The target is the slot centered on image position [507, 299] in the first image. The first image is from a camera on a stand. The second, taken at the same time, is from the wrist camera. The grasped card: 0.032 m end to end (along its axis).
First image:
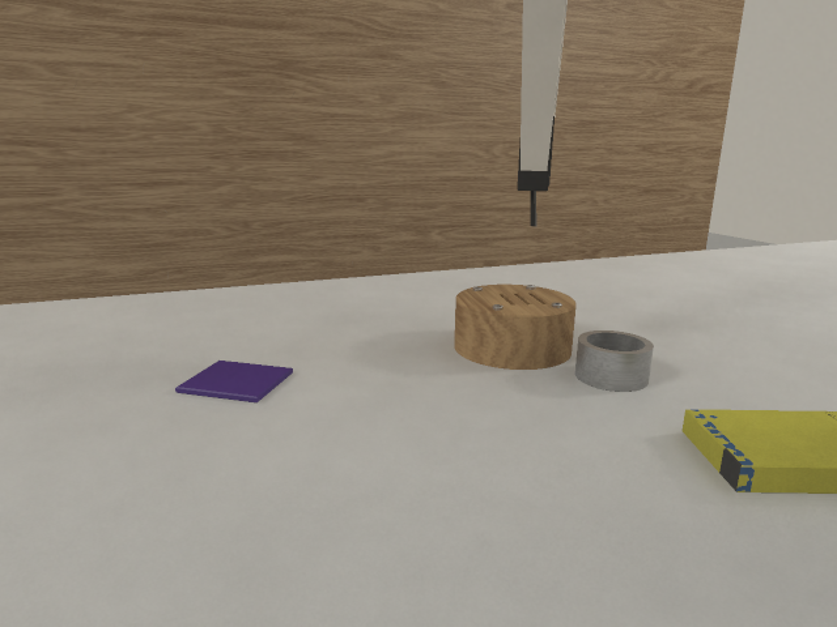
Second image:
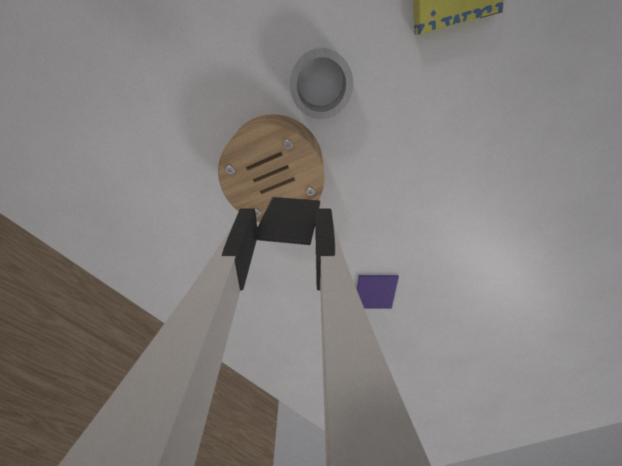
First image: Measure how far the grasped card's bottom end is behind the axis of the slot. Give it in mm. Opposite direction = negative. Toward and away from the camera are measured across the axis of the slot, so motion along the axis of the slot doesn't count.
-15.1
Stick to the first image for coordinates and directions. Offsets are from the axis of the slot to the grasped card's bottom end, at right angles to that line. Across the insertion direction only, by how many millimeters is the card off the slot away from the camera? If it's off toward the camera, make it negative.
-15.1 mm
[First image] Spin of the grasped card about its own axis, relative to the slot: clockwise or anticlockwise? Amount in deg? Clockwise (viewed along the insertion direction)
clockwise, 23 degrees
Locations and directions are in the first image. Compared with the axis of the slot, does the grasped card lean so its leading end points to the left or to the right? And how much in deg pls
right, 4 degrees
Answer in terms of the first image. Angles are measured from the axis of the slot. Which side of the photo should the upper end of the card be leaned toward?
The right.
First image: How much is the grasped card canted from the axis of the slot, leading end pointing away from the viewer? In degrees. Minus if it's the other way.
-9
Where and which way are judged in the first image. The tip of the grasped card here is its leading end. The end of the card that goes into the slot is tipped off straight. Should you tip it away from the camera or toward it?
away
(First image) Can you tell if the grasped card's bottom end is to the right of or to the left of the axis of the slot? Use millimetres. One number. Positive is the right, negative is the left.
11.3
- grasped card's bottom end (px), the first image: (533, 226)
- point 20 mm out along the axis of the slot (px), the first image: (509, 263)
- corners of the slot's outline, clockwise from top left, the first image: (498, 293), (502, 293), (516, 304), (512, 304)
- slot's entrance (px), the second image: (277, 186)
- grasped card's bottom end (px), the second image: (296, 200)
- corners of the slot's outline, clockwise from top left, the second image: (259, 191), (293, 177), (295, 180), (261, 194)
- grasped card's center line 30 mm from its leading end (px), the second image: (282, 238)
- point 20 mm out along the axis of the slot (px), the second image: (273, 200)
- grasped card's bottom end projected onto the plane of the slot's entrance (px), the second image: (299, 168)
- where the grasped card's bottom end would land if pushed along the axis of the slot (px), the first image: (527, 307)
